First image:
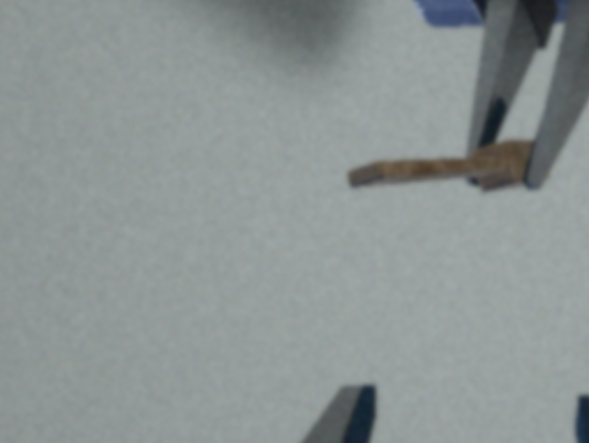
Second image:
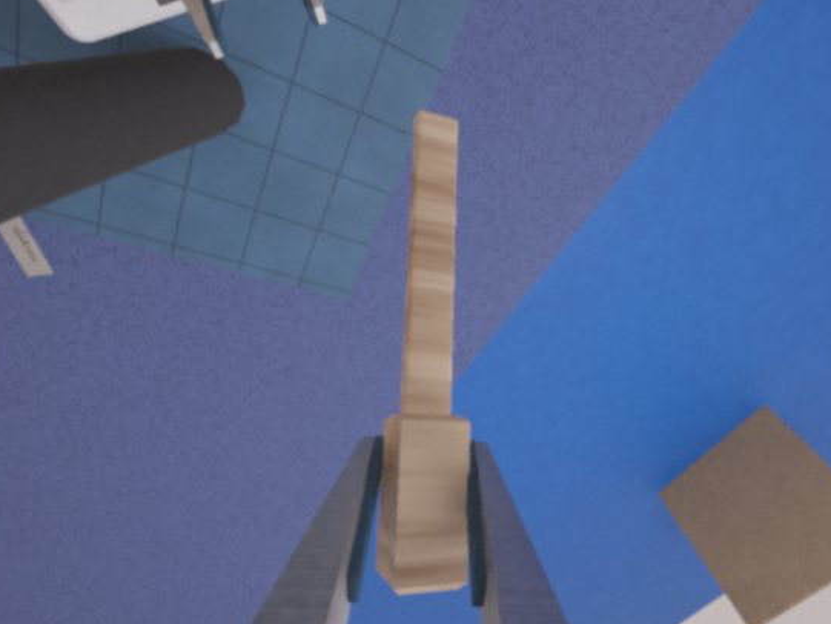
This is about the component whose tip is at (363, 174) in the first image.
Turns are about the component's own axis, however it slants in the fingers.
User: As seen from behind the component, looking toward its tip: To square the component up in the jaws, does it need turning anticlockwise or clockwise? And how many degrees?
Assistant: anticlockwise, 19 degrees

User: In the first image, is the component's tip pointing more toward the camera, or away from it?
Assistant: toward

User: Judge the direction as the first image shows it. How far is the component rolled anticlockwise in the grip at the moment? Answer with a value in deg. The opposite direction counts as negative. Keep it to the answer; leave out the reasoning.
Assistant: 19
